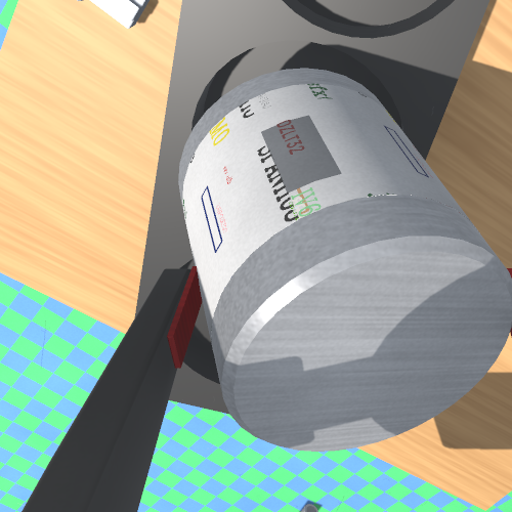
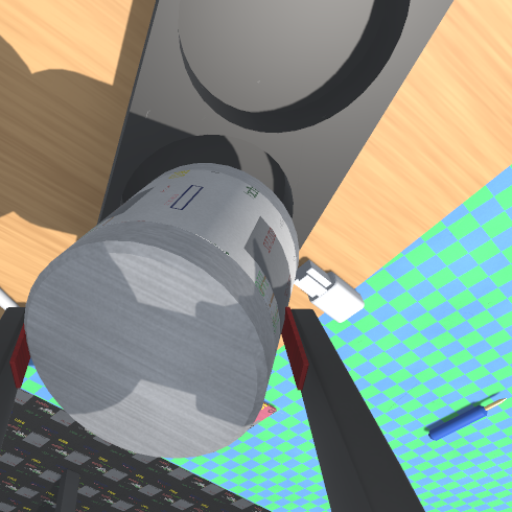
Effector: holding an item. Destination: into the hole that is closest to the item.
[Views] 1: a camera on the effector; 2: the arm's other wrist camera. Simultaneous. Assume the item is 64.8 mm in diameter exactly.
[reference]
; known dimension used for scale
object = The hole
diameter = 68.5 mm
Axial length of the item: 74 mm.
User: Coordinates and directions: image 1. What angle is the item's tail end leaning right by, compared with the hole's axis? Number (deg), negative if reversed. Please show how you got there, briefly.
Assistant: Leading end at (292, 172)
50 mm back along its center line: (344, 287)
If it were straight, that would be at (271, 260)
The difference has a component of 78.6 px right
At about 4.37 px/mm, that's 78.6 / 4.37 = 18.0 mm
Its tail end leans asin(18.0 / 50) = 21° that way, so its leading end points left
Final answer: 21

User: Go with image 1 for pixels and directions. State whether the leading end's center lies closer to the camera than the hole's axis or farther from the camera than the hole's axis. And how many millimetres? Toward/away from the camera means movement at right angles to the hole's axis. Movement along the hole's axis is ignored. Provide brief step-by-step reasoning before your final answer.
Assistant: Image 1: leading end at (292, 172), hole at (298, 152)
Image 2: leading end at (208, 250), hole at (205, 219)
Let g be the gap along the axis, d the offset away from image 1's camera, and s the offset to the right in image 1
s ≈ -0.5 mm
In image 1 it looks 6.1 mm out along the axis: 0.37 g + 0.93 d = 6.1
In image 2 it looks 11.5 mm out along the axis: 0.53 g - 0.77 d - 0.34 s = 11.5
Solving: g = 19.6 mm, d = -1.2 mm
Final answer: Closer, 1.2 mm

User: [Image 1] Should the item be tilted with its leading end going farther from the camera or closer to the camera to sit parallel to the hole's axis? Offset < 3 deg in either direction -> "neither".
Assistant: Farther

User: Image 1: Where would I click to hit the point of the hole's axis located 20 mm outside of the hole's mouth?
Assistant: (292, 177)

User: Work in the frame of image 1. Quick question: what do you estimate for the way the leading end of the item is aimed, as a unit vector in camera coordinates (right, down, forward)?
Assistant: [-0.31, -0.66, 0.69]

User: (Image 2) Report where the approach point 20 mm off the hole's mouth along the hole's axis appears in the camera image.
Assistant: (208, 248)

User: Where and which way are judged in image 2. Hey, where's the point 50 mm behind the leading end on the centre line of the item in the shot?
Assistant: (165, 318)

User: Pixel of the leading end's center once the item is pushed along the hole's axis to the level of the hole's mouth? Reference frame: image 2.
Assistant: (205, 222)

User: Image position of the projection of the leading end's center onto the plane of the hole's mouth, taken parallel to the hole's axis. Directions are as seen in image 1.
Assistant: (297, 148)

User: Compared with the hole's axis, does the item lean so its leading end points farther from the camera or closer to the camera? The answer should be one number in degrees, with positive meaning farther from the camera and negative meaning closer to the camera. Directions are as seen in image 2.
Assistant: 14

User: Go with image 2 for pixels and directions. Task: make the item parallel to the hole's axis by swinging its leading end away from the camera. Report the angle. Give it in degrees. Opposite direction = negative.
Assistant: -14
